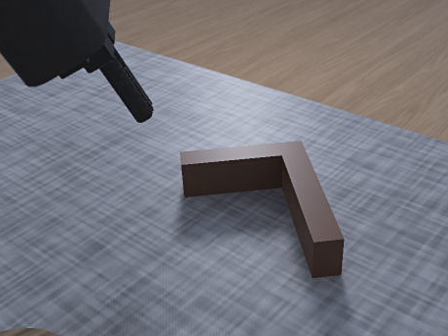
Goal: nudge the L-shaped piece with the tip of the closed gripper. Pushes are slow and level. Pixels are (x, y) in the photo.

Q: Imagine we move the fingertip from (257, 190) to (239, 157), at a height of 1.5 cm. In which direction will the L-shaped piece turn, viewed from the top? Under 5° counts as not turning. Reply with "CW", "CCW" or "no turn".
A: CW
